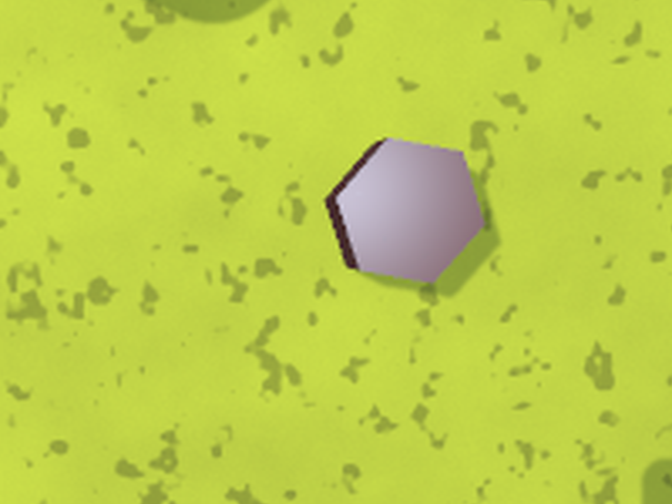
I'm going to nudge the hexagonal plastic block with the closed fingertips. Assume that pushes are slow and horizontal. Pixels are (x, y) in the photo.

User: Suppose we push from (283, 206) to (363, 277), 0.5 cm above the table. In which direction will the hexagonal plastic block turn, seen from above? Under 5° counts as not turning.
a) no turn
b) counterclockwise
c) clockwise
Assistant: b
